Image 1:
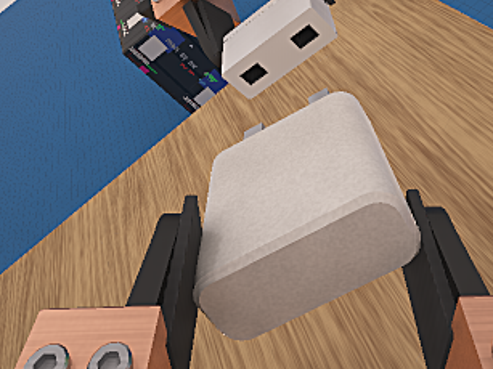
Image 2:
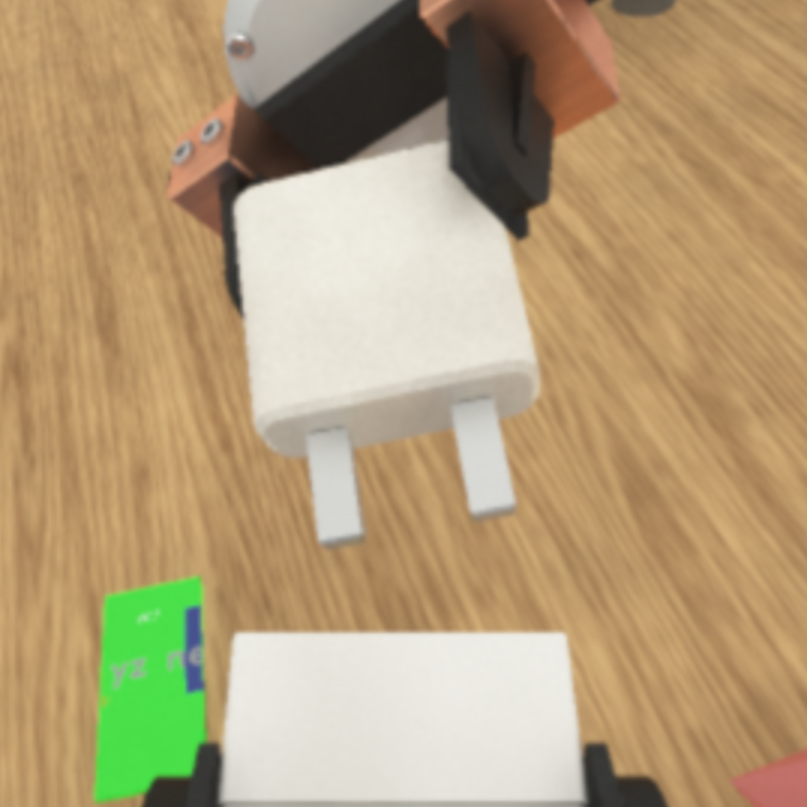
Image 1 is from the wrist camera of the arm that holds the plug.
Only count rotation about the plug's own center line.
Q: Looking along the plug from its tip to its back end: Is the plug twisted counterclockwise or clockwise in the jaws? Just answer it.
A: Clockwise

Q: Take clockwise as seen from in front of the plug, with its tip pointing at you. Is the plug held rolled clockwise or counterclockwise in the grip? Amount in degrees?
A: 29 degrees clockwise

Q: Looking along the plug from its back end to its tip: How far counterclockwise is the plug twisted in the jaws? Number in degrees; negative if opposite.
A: 29
